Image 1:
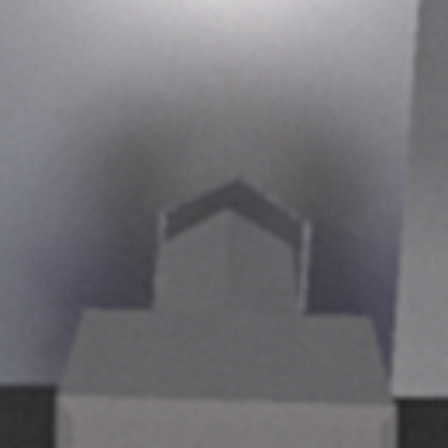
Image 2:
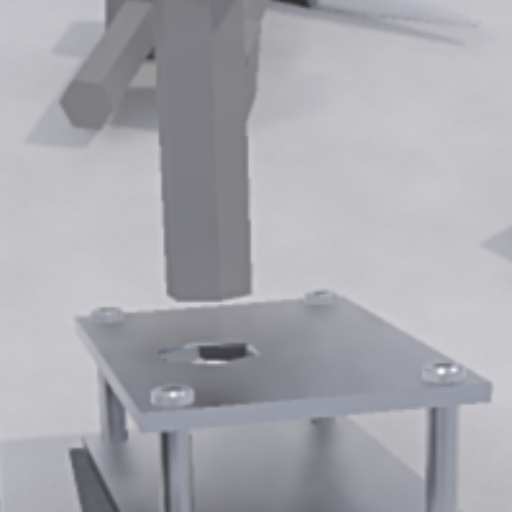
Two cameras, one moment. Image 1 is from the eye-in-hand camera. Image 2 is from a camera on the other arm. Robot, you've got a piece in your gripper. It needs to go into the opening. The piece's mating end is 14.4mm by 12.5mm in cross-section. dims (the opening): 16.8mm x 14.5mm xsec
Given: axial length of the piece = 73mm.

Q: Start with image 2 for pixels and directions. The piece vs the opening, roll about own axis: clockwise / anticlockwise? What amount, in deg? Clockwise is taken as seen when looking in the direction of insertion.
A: Anticlockwise, 4 deg
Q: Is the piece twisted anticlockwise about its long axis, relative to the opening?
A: Yes
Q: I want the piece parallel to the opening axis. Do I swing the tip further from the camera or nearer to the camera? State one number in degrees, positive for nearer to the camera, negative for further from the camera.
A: 0
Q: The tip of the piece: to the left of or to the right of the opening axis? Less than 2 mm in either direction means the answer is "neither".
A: neither
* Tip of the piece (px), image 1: (227, 281)
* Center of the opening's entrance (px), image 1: (232, 260)
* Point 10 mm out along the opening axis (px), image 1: (232, 283)
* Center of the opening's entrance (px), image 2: (208, 352)
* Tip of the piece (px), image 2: (209, 294)
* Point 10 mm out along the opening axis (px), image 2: (205, 291)
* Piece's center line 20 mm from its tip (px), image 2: (204, 168)
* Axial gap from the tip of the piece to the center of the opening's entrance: 9.4 mm
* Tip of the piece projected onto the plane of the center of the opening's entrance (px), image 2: (211, 352)
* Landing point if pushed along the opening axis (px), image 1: (227, 259)
